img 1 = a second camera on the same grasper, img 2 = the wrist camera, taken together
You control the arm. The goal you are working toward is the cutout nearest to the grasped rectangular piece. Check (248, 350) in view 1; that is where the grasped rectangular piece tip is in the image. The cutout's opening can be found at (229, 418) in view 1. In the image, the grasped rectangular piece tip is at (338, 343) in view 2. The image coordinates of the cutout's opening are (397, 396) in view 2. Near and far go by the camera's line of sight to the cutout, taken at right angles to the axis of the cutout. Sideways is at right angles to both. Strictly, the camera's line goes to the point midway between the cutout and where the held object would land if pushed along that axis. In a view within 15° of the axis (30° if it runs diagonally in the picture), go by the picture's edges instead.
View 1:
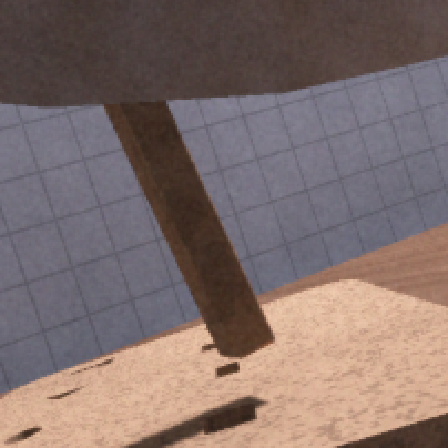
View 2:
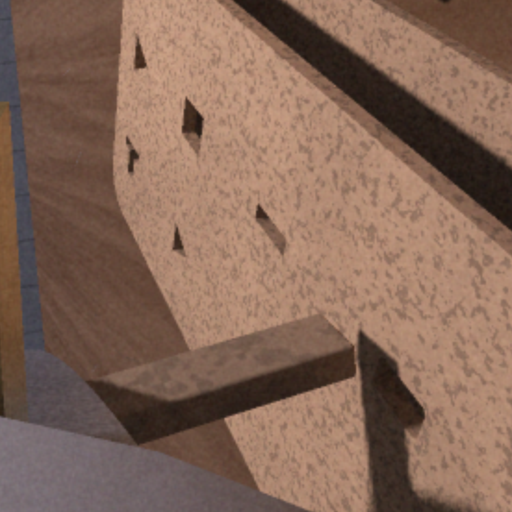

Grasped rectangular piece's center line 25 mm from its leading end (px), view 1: (143, 124)
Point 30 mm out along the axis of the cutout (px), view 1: (127, 116)
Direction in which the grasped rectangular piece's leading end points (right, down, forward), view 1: [0.42, 0.90, 0.04]
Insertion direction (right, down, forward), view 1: [0.32, 0.94, 0.05]
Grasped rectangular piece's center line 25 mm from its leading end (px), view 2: (142, 402)
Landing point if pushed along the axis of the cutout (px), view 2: (373, 335)
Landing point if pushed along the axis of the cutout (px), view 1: (263, 395)

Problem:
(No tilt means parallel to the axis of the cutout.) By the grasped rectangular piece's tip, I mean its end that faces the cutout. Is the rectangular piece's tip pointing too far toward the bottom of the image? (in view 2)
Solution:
No

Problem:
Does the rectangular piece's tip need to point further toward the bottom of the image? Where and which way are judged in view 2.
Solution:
Yes

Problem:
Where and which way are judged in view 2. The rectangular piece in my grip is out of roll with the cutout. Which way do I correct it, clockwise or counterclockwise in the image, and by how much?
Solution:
Clockwise, by 16°.

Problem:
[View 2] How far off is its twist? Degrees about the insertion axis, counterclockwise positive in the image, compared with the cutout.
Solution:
+16

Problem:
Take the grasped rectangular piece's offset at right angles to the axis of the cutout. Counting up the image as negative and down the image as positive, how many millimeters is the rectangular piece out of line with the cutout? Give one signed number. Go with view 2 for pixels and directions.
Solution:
-6.9 mm

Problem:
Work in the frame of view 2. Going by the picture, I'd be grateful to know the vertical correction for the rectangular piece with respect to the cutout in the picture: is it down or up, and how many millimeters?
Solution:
Down, 6.9 mm

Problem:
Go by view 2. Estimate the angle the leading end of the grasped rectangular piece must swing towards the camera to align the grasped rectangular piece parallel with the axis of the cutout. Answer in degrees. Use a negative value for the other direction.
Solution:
-5

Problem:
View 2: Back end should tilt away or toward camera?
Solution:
toward

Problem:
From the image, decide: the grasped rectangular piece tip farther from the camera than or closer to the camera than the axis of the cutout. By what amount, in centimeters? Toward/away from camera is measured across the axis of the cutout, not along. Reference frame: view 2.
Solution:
Farther, 0.03 cm

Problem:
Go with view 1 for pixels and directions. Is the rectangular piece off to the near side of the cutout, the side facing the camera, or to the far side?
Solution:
far

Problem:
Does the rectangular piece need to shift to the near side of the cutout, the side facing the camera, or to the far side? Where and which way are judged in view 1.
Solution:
near
